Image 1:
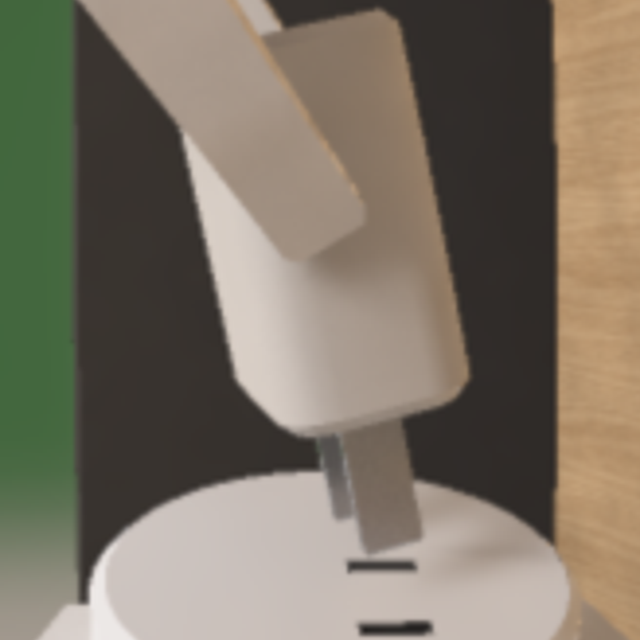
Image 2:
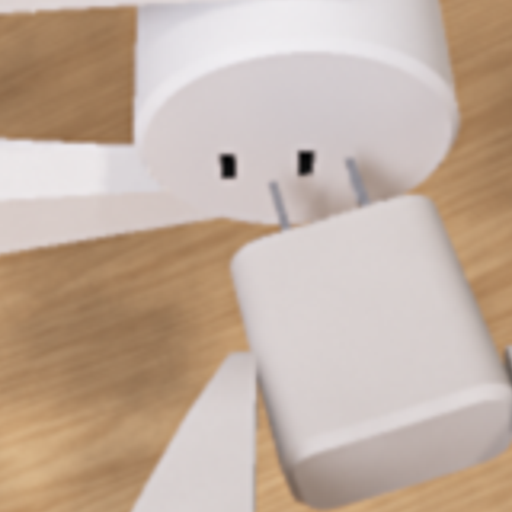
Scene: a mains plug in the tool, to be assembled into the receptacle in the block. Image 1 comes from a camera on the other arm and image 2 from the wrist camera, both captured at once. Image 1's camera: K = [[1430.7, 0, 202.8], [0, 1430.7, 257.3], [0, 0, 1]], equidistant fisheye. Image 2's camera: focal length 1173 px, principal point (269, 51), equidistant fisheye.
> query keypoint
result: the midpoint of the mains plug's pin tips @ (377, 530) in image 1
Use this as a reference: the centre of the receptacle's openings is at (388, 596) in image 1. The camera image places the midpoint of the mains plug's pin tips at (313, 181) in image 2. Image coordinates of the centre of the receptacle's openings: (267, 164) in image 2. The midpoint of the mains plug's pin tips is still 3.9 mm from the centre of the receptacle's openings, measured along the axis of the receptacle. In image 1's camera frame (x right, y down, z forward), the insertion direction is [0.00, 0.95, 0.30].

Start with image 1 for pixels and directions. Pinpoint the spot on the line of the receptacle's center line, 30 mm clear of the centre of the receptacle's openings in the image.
(404, 322)
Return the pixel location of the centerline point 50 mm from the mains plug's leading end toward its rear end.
(278, 63)
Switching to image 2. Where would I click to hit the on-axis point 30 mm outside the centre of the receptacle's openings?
(276, 332)
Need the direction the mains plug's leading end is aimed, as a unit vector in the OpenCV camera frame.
[-0.20, -0.61, 0.76]
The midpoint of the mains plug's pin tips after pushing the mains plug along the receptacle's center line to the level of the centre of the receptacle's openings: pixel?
(311, 160)
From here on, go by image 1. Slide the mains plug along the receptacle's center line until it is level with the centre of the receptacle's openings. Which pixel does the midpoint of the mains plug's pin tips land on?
(375, 561)
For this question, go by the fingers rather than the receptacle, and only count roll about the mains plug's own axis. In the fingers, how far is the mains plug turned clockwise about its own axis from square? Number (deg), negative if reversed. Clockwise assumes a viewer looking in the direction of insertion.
-11
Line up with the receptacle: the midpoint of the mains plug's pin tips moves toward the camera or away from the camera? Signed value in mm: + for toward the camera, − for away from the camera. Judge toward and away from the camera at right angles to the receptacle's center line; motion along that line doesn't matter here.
7.1
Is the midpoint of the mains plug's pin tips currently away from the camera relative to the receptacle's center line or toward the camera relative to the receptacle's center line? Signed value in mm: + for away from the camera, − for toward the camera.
7.1
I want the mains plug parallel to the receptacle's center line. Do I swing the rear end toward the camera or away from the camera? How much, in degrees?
Toward, 8°
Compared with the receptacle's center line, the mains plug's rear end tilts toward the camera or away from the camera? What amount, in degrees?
Away, 8°
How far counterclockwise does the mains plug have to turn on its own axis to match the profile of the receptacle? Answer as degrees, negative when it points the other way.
-10
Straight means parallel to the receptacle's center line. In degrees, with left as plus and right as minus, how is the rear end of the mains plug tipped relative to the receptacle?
+14°
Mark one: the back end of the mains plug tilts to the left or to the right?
left
